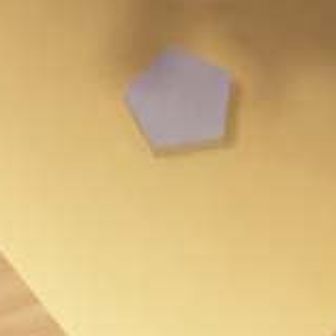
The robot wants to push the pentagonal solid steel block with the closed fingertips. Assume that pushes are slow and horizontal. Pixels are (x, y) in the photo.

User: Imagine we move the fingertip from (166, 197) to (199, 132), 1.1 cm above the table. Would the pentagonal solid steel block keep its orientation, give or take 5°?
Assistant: No.
